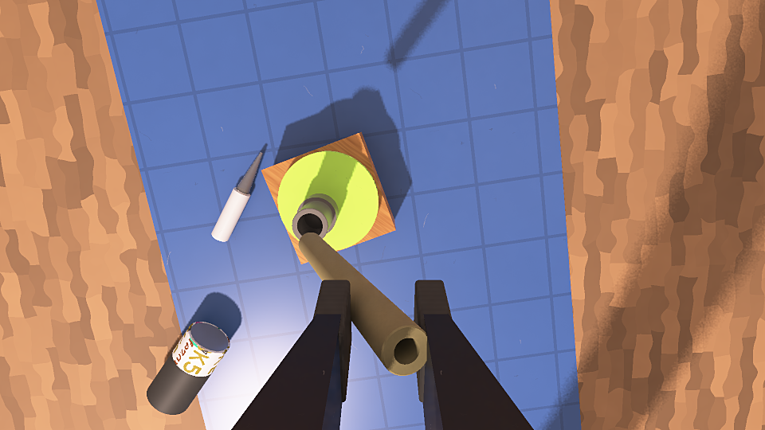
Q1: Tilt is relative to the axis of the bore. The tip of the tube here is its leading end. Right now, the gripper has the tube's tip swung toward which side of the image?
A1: Left

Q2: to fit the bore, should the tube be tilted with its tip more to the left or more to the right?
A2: right

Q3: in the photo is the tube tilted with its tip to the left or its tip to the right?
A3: left

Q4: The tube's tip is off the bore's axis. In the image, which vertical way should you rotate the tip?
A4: Up

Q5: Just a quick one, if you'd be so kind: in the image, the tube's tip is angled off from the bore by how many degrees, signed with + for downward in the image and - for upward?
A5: +4°

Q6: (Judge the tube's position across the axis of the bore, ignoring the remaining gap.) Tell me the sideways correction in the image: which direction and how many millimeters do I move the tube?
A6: Left, 5.2 mm

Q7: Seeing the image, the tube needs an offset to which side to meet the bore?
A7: The left

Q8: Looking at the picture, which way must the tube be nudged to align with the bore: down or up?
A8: Up

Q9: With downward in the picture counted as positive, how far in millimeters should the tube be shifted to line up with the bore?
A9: -1.7 mm

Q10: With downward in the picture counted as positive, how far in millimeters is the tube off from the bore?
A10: +1.7 mm
